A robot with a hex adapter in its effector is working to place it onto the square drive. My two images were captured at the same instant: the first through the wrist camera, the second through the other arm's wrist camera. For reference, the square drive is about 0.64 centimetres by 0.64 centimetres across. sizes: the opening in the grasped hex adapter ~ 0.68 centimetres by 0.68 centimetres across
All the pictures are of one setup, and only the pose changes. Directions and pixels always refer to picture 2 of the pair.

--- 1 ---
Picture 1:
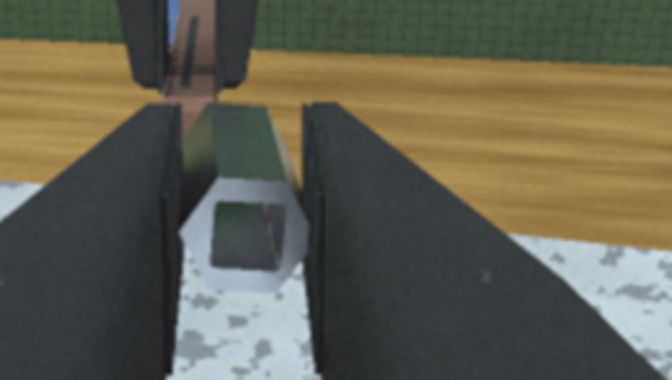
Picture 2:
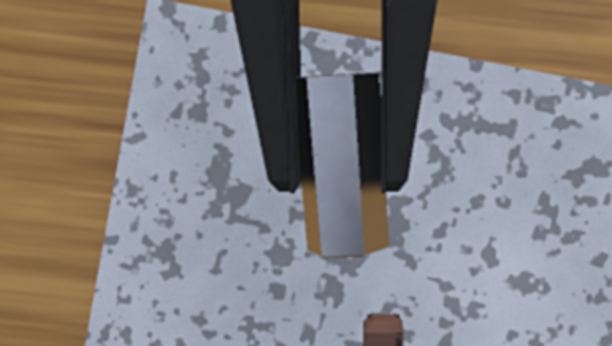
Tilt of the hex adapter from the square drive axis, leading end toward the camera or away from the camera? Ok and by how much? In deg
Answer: Toward, 0.2°
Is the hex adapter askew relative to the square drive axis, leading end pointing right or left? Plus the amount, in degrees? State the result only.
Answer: Right, 3.4°
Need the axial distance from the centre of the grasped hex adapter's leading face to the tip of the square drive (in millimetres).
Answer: 10.8 mm

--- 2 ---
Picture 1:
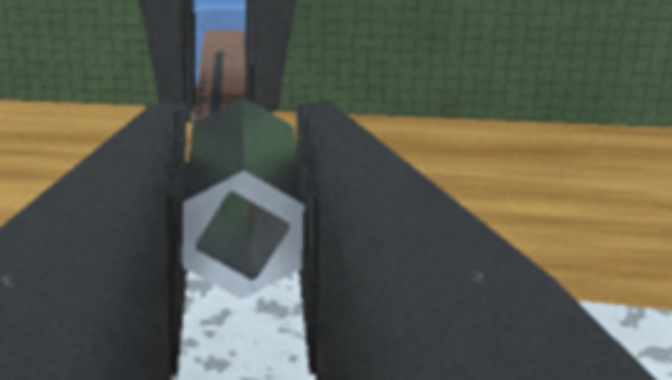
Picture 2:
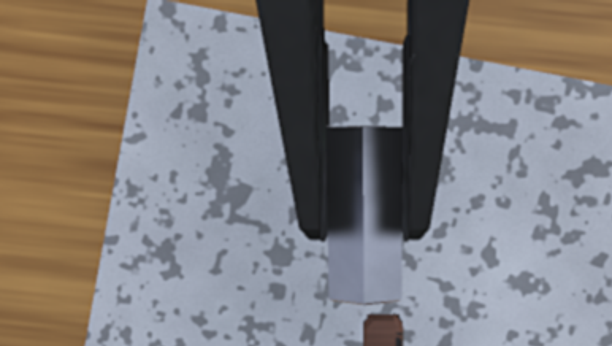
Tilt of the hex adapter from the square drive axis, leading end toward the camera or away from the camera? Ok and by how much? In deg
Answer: Toward, 3.2°
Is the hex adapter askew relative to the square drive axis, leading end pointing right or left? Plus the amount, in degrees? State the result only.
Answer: 0.0°
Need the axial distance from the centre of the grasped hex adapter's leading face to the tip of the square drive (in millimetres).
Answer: 3.6 mm

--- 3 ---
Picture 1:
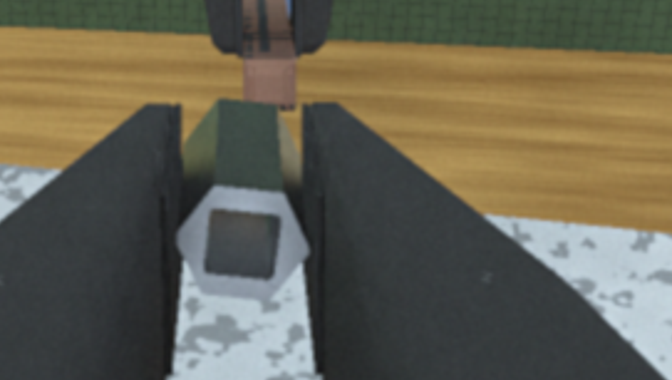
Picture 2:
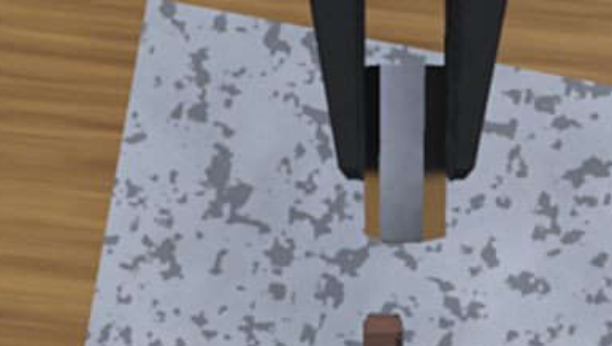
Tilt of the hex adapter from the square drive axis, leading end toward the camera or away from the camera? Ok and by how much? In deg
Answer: Toward, 3.0°
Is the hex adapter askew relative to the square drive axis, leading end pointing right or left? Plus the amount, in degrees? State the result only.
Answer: Left, 0.1°
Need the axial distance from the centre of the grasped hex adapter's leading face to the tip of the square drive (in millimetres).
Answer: 12.0 mm

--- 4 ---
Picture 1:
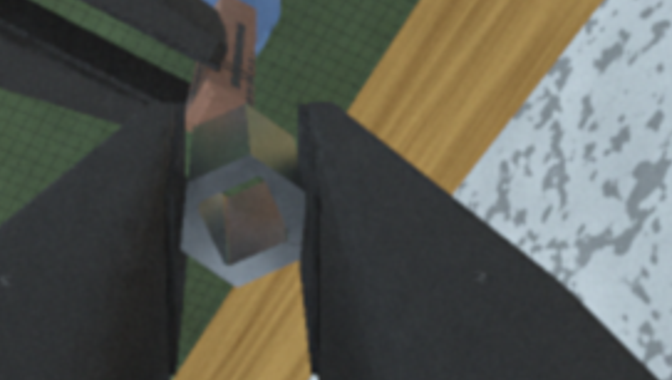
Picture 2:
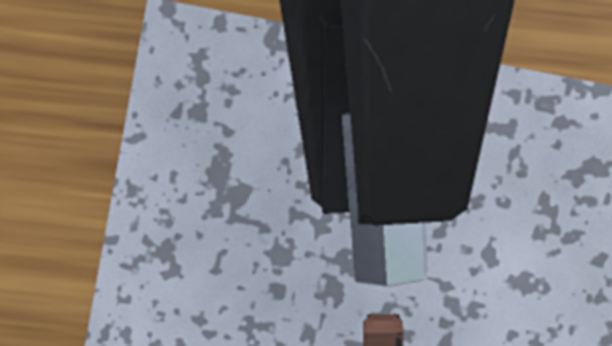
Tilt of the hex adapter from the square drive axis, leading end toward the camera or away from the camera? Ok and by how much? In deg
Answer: Toward, 0.1°
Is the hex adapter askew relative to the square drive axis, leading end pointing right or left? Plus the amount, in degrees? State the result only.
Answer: Right, 3.7°
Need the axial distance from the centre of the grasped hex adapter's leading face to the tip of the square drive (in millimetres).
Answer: 5.5 mm

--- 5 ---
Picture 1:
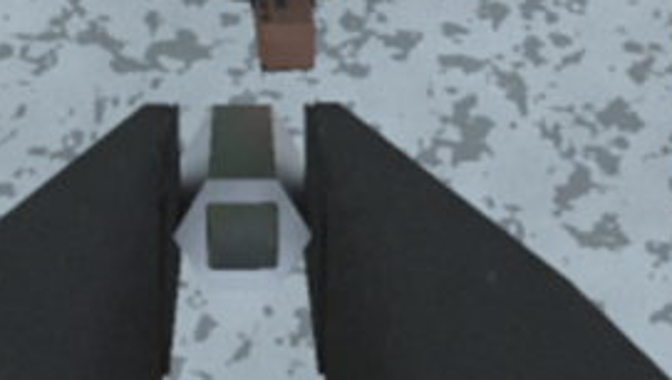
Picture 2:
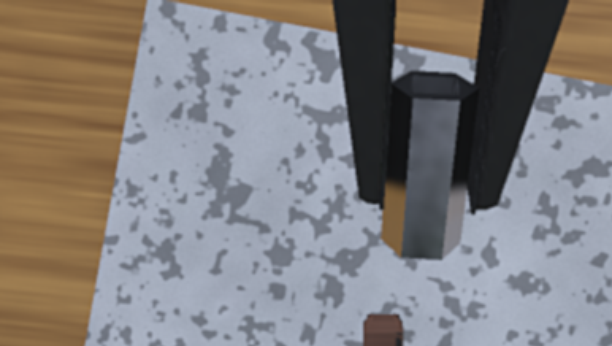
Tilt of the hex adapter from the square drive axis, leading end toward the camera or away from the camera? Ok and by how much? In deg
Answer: Away, 18.3°
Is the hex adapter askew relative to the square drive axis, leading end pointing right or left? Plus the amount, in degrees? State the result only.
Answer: Left, 3.5°
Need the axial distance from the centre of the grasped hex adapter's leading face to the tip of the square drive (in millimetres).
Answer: 10.8 mm

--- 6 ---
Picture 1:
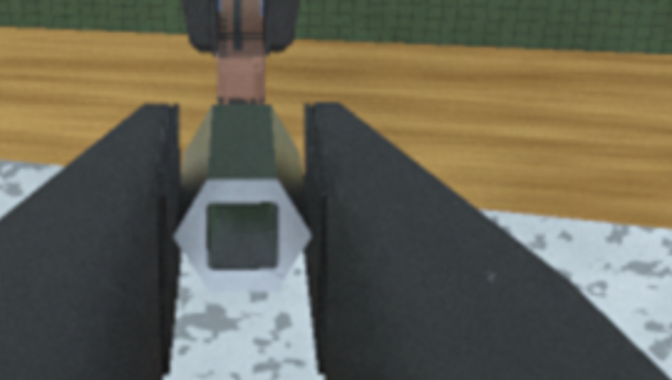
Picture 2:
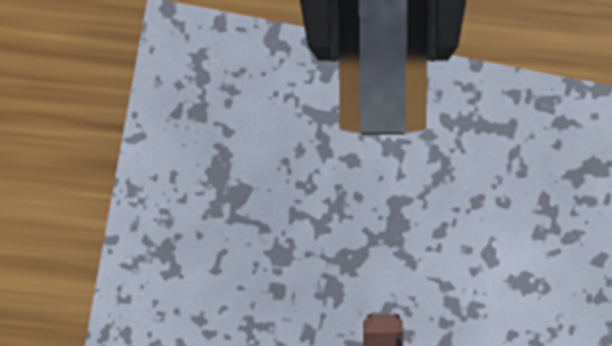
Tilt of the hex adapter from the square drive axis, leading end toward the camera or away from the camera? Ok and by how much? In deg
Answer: 0.0°
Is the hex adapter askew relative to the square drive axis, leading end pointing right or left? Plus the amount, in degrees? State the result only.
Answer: 0.0°
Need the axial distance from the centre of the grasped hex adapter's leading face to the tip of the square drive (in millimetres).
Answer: 28.4 mm
